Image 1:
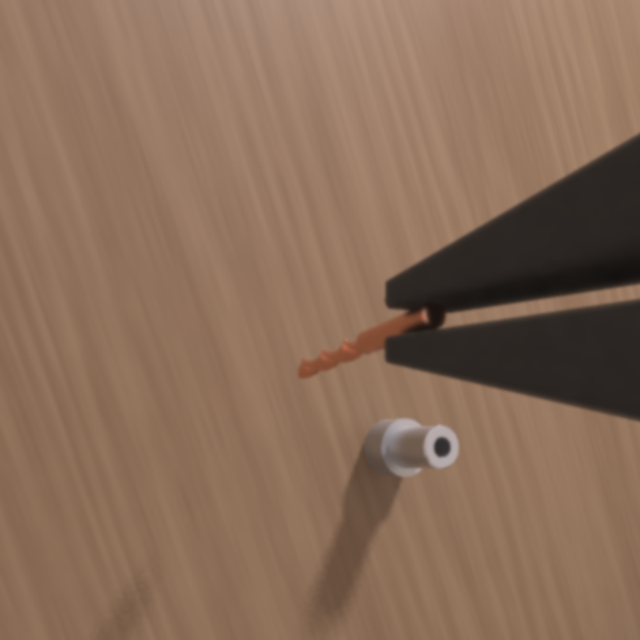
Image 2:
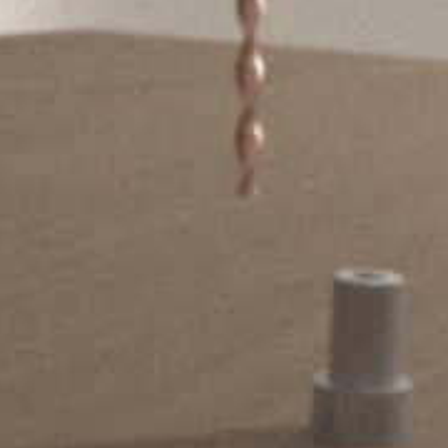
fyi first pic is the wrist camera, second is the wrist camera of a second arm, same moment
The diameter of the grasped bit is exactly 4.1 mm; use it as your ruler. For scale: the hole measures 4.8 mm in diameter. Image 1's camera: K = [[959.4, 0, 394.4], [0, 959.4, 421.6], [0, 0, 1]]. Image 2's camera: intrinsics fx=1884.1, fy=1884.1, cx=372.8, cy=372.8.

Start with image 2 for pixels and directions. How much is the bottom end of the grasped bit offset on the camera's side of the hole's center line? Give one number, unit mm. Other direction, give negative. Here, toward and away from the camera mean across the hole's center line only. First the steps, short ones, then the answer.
Image 2: leading end at [247, 195], hole at [368, 275]
Image 1: leading end at [302, 369], hole at [442, 447]
Let g be the gap along the axis, d the offset away from image 2's camera, and s the offset to the right in image 2
s ≈ -18.1 mm
In image 2 it looks 11.2 mm out along the axis: 0.98 g + 0.18 d + 0.01 s = 11.2
In image 1 it looks -15.7 mm across the axis (down is positive): -0.75 d - 0.66 s = -15.7
Solving: g = 4.8 mm, d = 36.9 mm
=> -36.9

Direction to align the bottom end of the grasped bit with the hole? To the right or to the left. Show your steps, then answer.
Leading end at [247, 195], hole at [368, 275]
Gap along the axis ≈ 4.8 mm
Pushed straight in, it lands at [245, 226]
Its miss has a component of 125.0 px to the left
Scale that way ≈ 6.9 px/mm
Offset = 125.0 / 6.9 = 18.1 mm
=> Right

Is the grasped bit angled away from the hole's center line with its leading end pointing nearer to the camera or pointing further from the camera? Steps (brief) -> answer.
If it were straight, the grasped bit would be seen about 82° from end-on
It's seen about 89° from end-on
Its back end leans 89 - 82 = 7° further from the camera, so its leading end points nearer to the camera
=> Nearer

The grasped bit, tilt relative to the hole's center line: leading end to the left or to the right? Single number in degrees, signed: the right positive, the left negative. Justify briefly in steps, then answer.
Leading end at [247, 195]
20 mm back along its center line: [248, 63]
If it were straight, that would be at [253, 64]
The difference has a component of 5.2 px to the left
At about 6.59 px/mm, that's 5.2 / 6.59 = 0.8 mm
Its back end leans asin(0.8 / 20) = 2° that way, so its leading end points to the right
=> 2

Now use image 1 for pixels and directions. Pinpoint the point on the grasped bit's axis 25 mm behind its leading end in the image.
[353, 348]

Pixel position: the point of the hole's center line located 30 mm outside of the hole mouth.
[531, 447]

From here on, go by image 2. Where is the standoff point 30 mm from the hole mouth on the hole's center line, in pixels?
[382, 52]

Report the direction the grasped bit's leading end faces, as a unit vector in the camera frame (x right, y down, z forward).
[-0.02, 0.99, 0.10]

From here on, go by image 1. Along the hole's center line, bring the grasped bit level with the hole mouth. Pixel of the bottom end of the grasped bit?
[291, 370]

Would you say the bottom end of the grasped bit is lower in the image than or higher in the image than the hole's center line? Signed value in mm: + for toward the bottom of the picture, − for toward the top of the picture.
-18.4
